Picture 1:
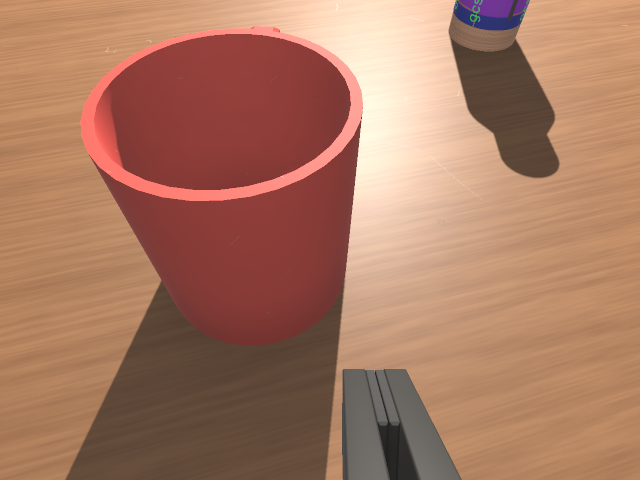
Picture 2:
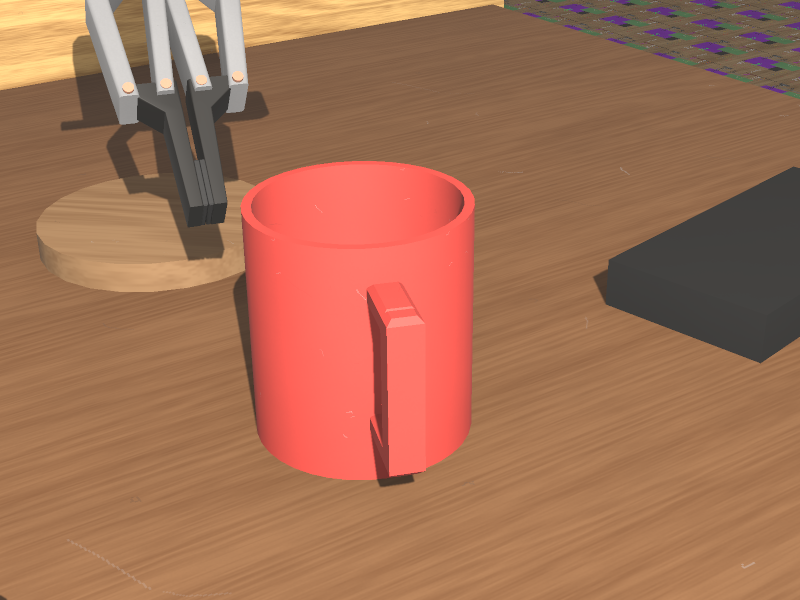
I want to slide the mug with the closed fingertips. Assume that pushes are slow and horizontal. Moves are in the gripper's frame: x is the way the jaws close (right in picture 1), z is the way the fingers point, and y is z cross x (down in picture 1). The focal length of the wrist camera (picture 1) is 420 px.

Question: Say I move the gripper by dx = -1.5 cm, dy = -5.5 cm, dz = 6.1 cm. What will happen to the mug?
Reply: It slides, and turns counterclockwise by about 25° (seen from above).

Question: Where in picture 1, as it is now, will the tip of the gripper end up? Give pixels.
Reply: [312, 164]

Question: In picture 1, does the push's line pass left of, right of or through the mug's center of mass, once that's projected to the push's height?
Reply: Right of it
